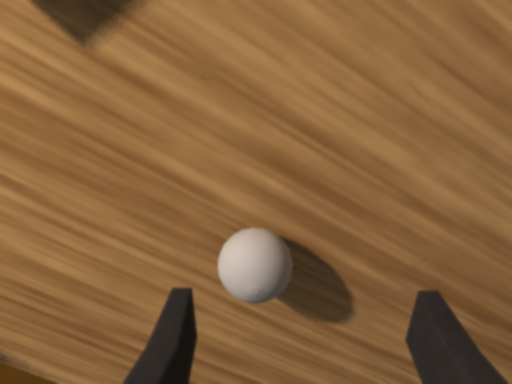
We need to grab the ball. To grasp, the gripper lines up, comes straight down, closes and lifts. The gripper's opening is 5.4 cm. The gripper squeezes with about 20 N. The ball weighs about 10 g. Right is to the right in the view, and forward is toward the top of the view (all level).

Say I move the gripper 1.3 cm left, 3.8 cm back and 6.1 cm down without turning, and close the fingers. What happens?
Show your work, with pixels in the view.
Open fingertips: (192, 269) and (317, 271)
Their height above the table: 1.8 cm
Way in: clear.
The fingers overlap it by 1.4 cm from their tips.
Width at the pads: 3.1 cm
Once gripped, the pads press on it about 10° from head-on.
Weight: about 10 g
Center of mass: (255, 264), 0.1 cm horizontally from the middle of where it's gripped
The pads can hold that.
Answer: It's held firmly, and lifts cleanly.

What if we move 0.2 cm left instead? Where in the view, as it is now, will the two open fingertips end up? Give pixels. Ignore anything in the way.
(187, 314) and (403, 316)

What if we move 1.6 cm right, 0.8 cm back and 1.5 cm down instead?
(259, 297) and (445, 299)
